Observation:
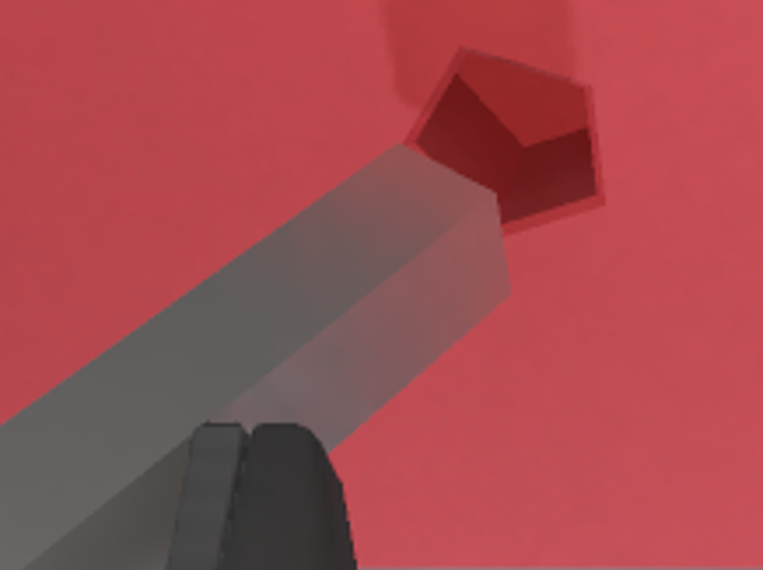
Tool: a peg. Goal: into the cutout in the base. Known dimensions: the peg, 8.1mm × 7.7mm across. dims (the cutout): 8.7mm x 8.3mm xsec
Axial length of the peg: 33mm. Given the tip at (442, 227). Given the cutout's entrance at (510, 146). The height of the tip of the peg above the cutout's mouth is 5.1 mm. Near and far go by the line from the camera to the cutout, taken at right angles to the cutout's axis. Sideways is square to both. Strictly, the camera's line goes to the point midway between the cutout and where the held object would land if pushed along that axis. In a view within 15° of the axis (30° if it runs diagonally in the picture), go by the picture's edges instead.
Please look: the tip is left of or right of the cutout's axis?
left

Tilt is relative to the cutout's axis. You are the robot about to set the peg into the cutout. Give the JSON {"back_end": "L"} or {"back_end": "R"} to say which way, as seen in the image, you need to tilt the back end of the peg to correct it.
{"back_end": "R"}

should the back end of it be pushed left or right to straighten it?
right

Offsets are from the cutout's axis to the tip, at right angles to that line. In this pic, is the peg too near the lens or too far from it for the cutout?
Too far

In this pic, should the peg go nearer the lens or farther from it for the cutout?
Nearer

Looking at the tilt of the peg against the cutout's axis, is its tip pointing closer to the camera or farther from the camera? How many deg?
11° closer
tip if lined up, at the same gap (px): (491, 195)
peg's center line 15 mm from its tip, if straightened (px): (368, 404)
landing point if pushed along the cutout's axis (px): (463, 177)
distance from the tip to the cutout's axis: 2.9 mm
